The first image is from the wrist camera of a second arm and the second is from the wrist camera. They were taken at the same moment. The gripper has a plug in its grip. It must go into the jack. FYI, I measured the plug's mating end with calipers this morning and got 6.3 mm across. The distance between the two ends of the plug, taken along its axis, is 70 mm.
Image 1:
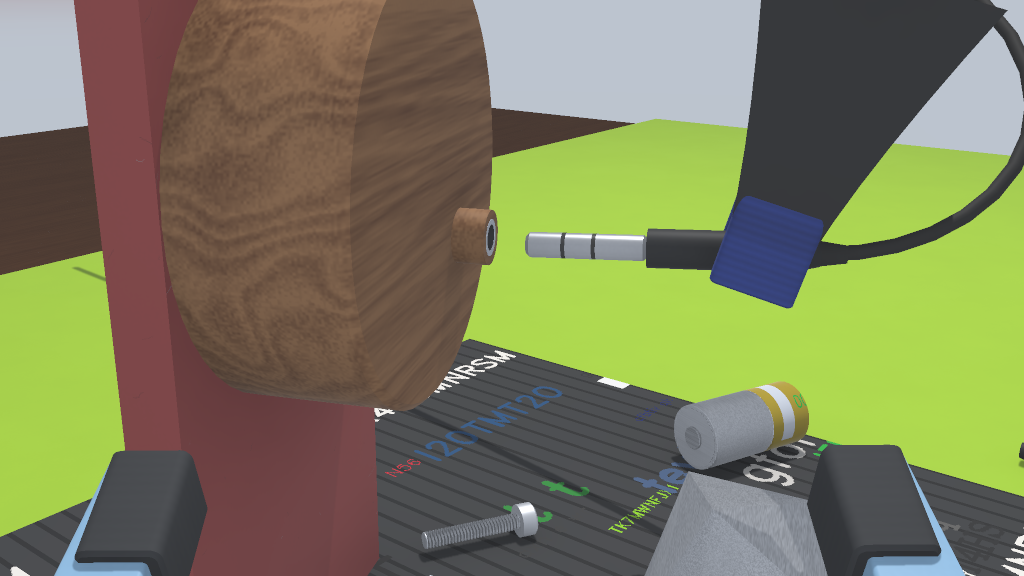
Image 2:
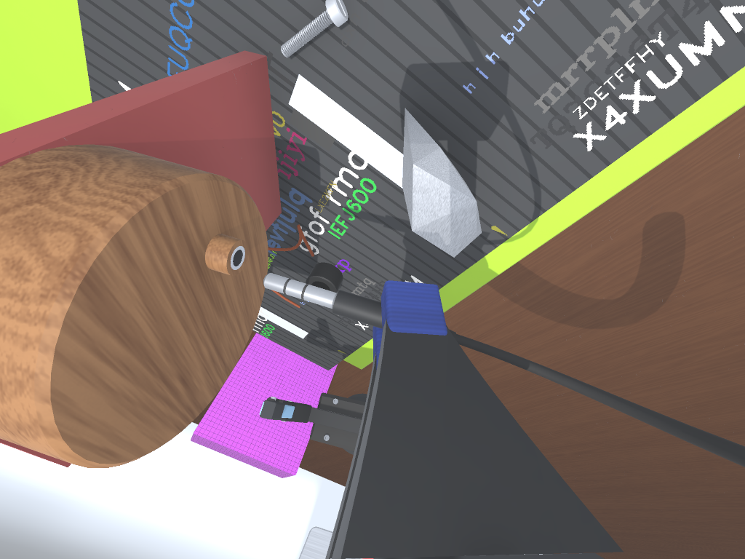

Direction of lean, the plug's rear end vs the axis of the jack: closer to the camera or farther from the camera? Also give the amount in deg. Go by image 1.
1 degree farther
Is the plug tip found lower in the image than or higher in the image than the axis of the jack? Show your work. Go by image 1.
Tip at (526, 244), jack at (490, 237)
Gap along the axis ≈ 11.2 mm
Pushed straight in, it lands at (483, 241)
Its miss has a component of 4.1 px down in the image
Scale that way ≈ 3.93 px/mm
Offset = 4.1 / 3.93 = 1.0 mm
Final answer: lower
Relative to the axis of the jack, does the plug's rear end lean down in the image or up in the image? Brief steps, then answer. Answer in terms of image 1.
Tip at (526, 244)
50 mm back along its center line: (731, 250)
If it were straight, that would be at (731, 259)
The difference has a component of 8.7 px up in the image
At about 4.2 px/mm, that's 8.7 / 4.2 = 2.1 mm
Its rear end leans asin(2.1 / 50) = 2° that way, so its tip points down in the image
Final answer: up
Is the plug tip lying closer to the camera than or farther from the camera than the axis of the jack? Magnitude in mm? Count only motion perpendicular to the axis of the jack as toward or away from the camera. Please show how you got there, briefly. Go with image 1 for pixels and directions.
Image 1: tip at (526, 244), jack at (490, 237)
Image 2: tip at (266, 279), jack at (238, 258)
Let g be the gap along the axis, d the offset away from image 1's camera, and s the offset downward in image 1
s ≈ 1.0 mm
In image 1 it looks 9.1 mm out along the axis: 0.97 g + 0.25 d = 9.1
In image 2 it looks 5.2 mm across the axis (down is positive): -0.82 d - 0.57 s = 5.2
Solving: g = 11.2 mm, d = -7.0 mm
Final answer: 7.0 mm closer
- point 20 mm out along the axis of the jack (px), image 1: (566, 243)
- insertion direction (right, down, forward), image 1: [-0.97, -0.08, 0.24]
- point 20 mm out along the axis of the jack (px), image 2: (286, 272)
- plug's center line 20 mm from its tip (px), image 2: (313, 294)
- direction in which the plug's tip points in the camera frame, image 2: [-0.95, -0.28, 0.11]
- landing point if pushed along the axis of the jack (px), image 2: (240, 272)
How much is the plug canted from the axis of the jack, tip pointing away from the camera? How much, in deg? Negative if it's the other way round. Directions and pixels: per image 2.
3
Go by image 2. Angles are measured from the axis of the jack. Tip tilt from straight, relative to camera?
3° away from the camera.
